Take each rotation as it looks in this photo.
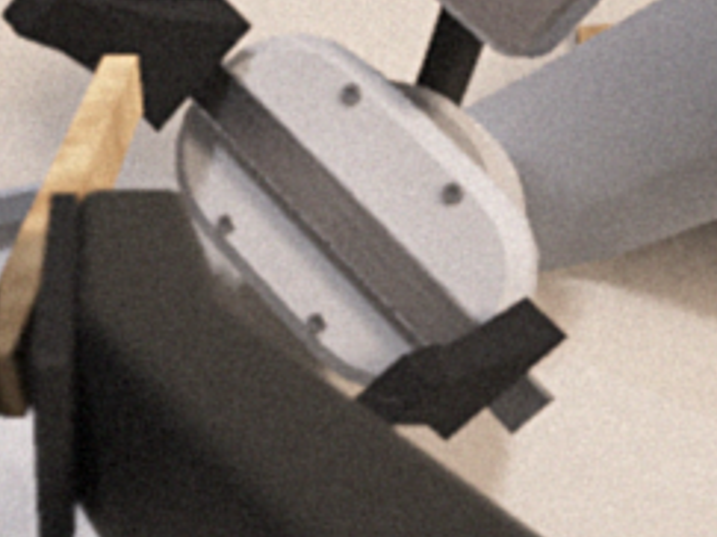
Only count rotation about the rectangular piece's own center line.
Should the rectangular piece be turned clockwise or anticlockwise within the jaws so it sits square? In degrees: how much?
7° clockwise
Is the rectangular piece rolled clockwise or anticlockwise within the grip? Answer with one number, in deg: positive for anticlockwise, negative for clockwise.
7
